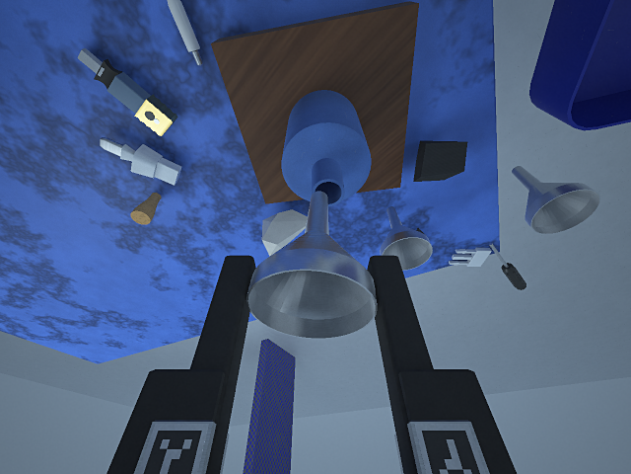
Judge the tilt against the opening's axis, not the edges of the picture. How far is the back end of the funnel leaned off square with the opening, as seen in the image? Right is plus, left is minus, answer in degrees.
-4°
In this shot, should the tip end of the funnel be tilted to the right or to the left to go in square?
It should be tilted to the left.
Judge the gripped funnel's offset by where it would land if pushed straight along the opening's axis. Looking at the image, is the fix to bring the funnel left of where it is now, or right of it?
The fix is to bring it right.
